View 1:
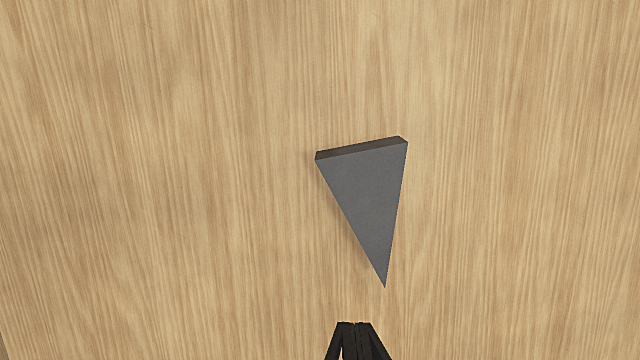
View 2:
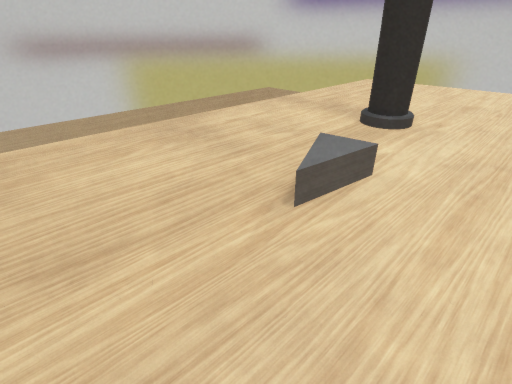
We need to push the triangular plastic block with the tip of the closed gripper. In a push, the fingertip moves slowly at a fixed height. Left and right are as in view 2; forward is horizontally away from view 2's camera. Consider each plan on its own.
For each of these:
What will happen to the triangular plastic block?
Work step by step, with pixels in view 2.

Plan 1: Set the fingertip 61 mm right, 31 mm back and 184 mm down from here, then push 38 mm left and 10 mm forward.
Center of mass: (331, 163)
Path: (376, 176) to (340, 172)
Looking along the push, its line passes 2 mm right of the center of mass.
The fingertip meets that side 39° from head-on, so it slides along it, and the force ends up right of the center of mass.
That turns it counterclockwise.
Answer: It slides, and turns counterclockwise by about 15° (seen from above).

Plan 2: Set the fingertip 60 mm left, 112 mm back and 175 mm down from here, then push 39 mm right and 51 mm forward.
Center of mass: (331, 163)
Path: (270, 209) to (307, 181)
The line of the push goes through the center of mass.
That leaves almost no lever to turn it.
Answer: It slides along with almost no turn.
